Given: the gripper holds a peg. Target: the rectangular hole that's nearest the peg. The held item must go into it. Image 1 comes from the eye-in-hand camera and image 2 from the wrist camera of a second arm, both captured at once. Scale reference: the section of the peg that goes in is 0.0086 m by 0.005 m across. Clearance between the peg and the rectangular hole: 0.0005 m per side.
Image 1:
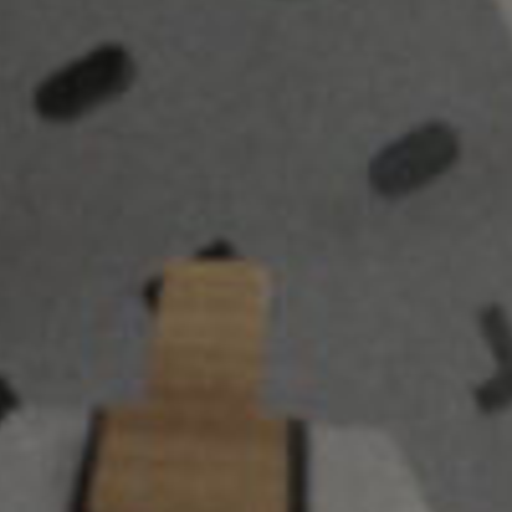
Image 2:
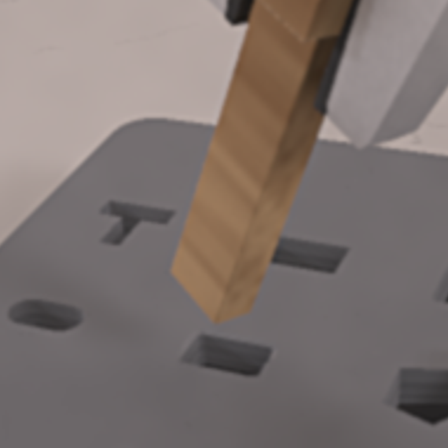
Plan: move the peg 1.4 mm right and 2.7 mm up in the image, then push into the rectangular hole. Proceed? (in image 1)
Not yet. That move goes the wrong way. Tilt the peg's tail end 19 degrees right and 7 degrees up in the image, pivoting on its leading end. Twist it 30 degrees counterclockwise, as seen from its tail end. Shift the peg 1.4 mm right and 2.7 mm down in the image. Then push it straight in.
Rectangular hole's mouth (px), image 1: (199, 290)
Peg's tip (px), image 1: (214, 288)
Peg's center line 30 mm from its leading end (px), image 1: (198, 446)
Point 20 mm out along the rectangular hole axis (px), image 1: (267, 348)
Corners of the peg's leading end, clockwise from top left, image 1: (165, 258), (267, 264), (263, 318), (163, 312)
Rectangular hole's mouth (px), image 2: (226, 351)
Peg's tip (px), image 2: (210, 290)
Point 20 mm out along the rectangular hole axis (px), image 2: (216, 194)
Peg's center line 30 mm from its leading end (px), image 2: (293, 52)
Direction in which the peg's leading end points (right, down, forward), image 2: [-0.21, 0.66, 0.72]
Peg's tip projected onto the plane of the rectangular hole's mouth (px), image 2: (216, 367)
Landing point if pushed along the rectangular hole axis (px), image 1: (183, 262)
